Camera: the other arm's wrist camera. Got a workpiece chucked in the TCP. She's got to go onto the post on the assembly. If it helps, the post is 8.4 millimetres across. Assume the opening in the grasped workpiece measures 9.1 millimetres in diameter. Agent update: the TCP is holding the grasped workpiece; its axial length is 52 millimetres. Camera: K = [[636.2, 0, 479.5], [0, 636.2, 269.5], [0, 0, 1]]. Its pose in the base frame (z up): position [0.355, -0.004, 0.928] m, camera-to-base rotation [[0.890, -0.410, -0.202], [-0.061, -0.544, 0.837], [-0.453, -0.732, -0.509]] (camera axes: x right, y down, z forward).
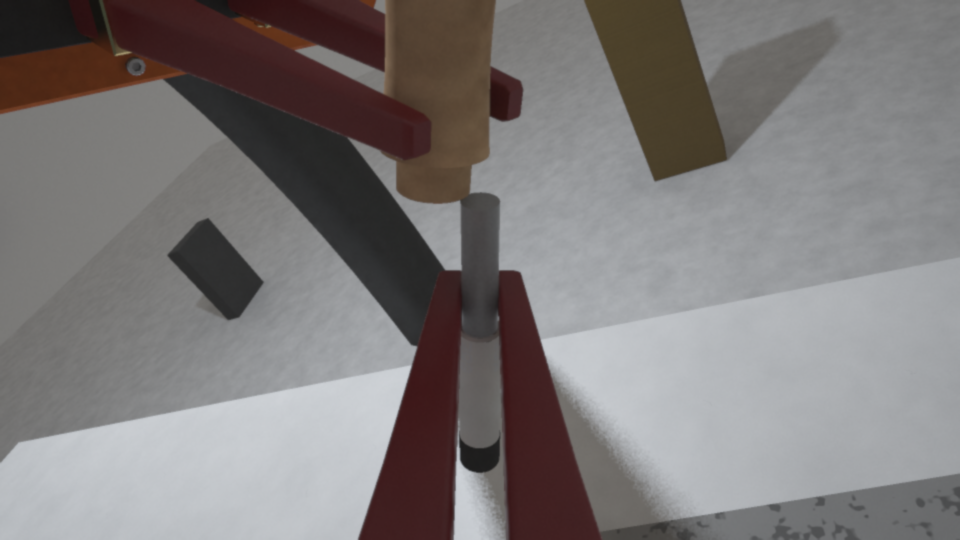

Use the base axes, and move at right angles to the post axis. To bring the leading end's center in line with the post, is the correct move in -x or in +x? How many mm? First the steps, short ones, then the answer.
Move right ≈ 9.8 mm, along [0.89, -0.02, -0.46]
Move away from the camera ≈ -3.0 mm, along [0.02, 1.00, -0.01]
x: 9.8 × 0.89 + -3.0 × 0.02 = 8.7 mm
Answer: +x, 8.7 mm
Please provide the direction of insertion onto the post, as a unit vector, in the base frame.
[-0.46, 0.00, -0.89]
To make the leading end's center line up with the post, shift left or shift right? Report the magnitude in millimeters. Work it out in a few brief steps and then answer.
Leading end at [433, 190], post at [480, 201]
Gap along the axis ≈ 1.3 mm
Pushed straight on, it lands at [433, 195]
Its miss has a component of 46.7 px left
Scale that way ≈ 4.75 px/mm
Offset = 46.7 / 4.75 = 9.8 mm
Answer: right, 9.8 mm
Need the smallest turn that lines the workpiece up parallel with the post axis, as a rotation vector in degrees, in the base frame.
[4, -4, -2]
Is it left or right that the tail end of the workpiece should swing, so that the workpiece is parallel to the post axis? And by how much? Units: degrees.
left, 4 degrees
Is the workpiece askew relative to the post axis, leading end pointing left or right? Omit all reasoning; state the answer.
left
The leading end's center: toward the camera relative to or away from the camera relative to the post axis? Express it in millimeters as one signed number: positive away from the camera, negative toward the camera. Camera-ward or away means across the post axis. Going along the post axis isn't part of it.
3.0
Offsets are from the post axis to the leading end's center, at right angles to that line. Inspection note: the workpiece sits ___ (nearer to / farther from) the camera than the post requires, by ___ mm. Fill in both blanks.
Farther from, 3.0 mm
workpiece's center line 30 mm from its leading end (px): [439, 41]
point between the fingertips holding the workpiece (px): [471, 120]
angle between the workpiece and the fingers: 84 degrees
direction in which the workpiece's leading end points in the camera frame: [-0.07, 0.88, 0.47]
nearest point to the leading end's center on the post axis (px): [480, 195]
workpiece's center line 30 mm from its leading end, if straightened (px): [427, 43]
